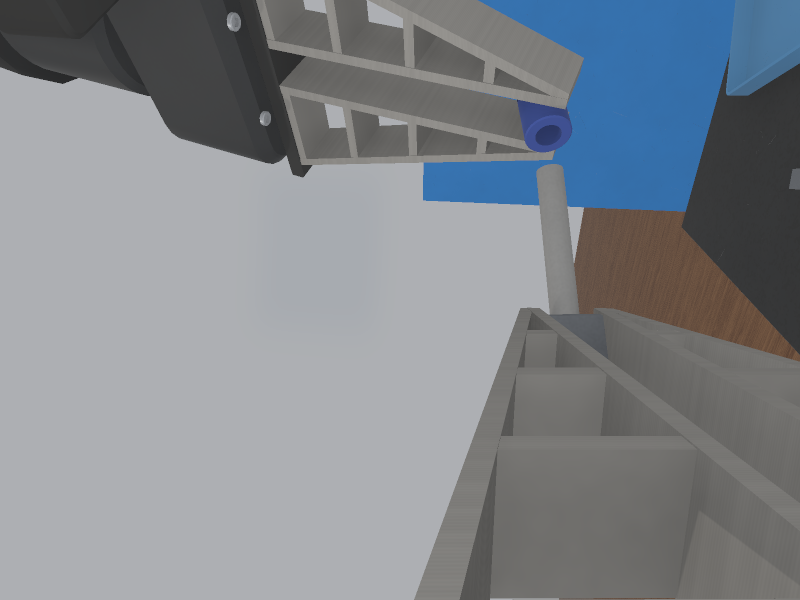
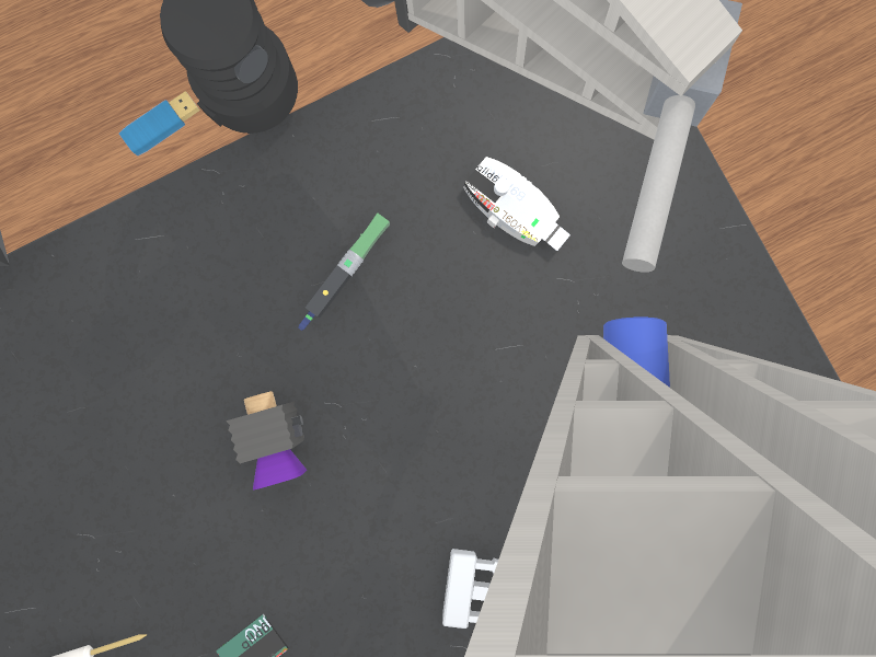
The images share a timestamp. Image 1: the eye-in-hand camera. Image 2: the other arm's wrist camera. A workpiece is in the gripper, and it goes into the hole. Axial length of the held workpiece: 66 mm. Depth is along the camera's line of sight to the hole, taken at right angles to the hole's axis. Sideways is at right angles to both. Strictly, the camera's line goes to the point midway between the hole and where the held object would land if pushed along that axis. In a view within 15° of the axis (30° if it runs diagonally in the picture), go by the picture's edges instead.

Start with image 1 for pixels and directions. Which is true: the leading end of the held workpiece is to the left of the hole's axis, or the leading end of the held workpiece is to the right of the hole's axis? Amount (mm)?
Left, 1.7 mm
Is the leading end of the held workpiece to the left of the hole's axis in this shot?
Yes
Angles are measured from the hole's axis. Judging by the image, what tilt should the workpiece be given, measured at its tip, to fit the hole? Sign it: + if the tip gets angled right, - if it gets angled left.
-6°
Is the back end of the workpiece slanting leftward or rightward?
It slants leftward.
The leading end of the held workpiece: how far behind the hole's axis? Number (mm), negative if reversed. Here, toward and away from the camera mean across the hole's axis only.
+0.4
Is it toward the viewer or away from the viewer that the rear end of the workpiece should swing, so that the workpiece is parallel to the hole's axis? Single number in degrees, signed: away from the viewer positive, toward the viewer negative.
-15
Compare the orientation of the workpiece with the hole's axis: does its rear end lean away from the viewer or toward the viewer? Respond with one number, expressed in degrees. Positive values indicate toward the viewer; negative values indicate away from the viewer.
-15
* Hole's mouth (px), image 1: (548, 135)
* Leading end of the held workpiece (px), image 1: (549, 170)
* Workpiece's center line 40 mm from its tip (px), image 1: (564, 315)
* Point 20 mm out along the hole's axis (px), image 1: (560, 187)
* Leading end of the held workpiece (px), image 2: (638, 265)
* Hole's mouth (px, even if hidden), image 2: (634, 323)
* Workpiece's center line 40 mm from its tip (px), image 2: (678, 109)
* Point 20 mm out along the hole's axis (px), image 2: (630, 236)
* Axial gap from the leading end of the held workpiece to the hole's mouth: 12.7 mm
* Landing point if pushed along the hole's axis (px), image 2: (641, 322)
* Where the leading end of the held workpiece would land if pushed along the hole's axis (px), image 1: (542, 138)
